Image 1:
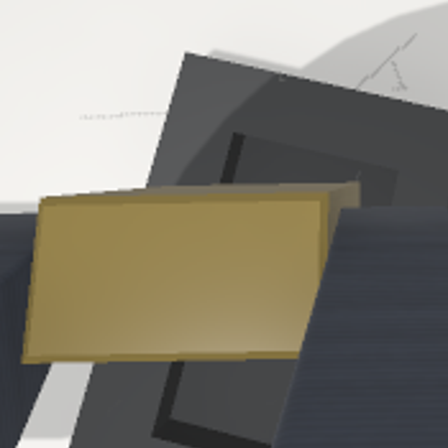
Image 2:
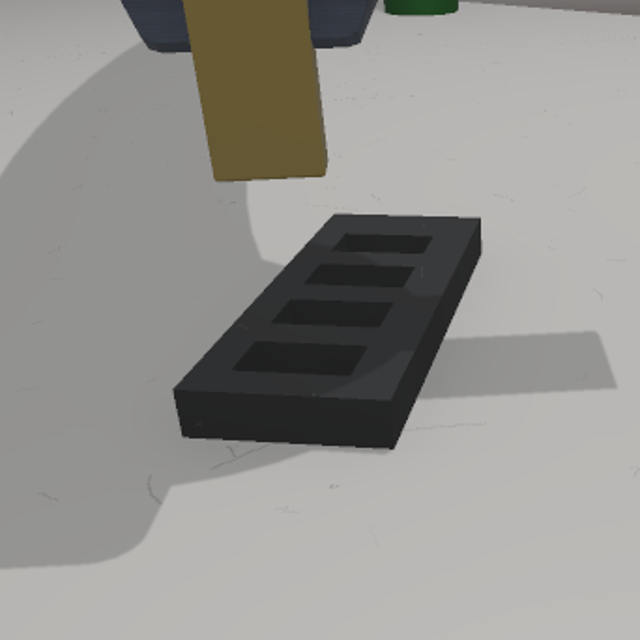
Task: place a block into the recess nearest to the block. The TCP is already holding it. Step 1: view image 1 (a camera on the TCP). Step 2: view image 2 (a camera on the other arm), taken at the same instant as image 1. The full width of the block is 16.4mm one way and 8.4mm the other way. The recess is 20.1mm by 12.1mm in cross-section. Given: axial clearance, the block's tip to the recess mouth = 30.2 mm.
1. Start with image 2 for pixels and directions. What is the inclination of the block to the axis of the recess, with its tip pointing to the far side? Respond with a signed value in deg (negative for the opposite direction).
0

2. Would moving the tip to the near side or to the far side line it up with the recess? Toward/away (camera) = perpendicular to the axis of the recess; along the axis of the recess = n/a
Near side

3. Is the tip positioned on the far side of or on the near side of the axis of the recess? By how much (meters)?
0.001 m to the far side

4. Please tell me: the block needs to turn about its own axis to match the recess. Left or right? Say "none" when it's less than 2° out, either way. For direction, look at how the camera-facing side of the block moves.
Left

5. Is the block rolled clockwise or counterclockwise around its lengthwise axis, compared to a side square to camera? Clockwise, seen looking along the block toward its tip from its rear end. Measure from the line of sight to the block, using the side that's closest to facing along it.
Clockwise

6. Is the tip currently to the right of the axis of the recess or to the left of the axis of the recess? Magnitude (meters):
0.001 m left

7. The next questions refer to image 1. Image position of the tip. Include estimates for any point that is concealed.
[261, 237]

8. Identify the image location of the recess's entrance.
[302, 204]

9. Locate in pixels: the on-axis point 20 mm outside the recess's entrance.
[273, 214]

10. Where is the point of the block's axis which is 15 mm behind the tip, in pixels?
[224, 254]

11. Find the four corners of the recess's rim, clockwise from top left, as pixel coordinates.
[233, 132], [398, 170], [375, 281], [204, 239]

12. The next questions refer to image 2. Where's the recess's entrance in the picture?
[301, 357]

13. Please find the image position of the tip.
[273, 172]

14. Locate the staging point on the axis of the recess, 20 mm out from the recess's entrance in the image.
[286, 240]

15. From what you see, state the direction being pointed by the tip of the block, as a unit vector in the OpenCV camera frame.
[0.03, 0.84, 0.54]

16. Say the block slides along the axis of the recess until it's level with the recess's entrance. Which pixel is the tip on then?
[296, 355]

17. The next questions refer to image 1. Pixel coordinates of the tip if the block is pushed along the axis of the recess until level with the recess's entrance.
[309, 215]
